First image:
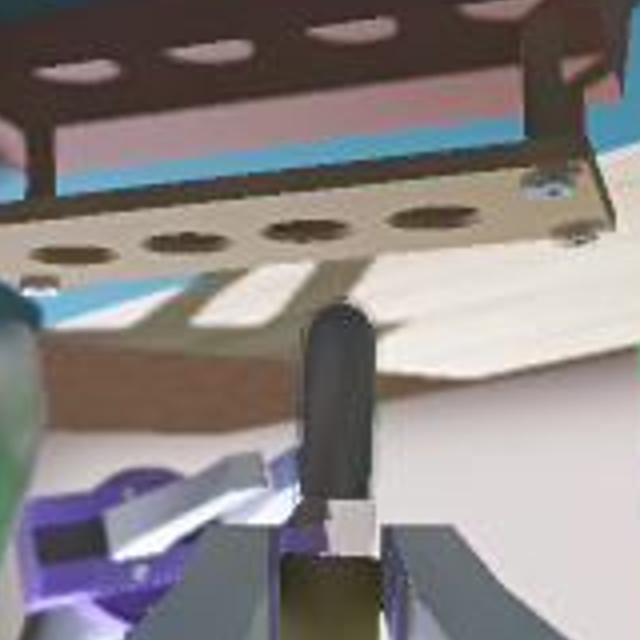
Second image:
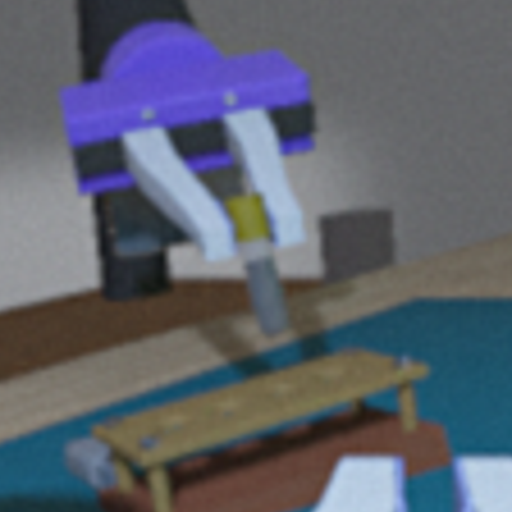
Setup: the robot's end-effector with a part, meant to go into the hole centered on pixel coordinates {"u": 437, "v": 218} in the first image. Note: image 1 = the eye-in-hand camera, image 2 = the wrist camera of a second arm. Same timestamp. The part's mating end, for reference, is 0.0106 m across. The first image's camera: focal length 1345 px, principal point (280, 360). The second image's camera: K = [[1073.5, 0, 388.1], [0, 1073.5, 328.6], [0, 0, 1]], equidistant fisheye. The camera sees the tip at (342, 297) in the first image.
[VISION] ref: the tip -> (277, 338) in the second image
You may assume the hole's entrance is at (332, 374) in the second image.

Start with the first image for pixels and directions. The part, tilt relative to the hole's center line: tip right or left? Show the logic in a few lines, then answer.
Tip at (342, 297)
30 mm back along its center line: (333, 532)
If it were straight, that would be at (349, 532)
The difference has a component of 16.6 px left
At about 7.98 px/mm, that's 16.6 / 7.98 = 2.1 mm
Its rear end leans asin(2.1 / 30) = 4° that way, so its tip points right
Answer: right
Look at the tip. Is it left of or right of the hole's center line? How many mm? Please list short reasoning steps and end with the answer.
Tip at (342, 297), hole at (437, 218)
Gap along the axis ≈ 12.6 mm
Pushed straight in, it lands at (339, 202)
Its miss has a component of 96.7 px left
Scale that way ≈ 7.51 px/mm
Offset = 96.7 / 7.51 = 12.9 mm
Answer: 12.9 mm left
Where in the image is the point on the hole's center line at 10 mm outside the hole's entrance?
(440, 290)
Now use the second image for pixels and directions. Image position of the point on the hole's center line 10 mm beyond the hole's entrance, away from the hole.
(327, 343)
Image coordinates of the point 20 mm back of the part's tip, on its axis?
(262, 277)
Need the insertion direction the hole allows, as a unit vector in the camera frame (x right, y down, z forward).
[0.13, 0.97, 0.22]
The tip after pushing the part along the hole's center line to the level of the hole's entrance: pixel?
(283, 376)
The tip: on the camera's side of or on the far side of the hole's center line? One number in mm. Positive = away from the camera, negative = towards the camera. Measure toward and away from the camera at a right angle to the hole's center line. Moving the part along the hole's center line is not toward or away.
7.3
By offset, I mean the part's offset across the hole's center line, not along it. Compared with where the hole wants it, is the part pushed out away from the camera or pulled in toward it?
Pushed out
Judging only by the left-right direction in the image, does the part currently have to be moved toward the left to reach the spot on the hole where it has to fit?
No
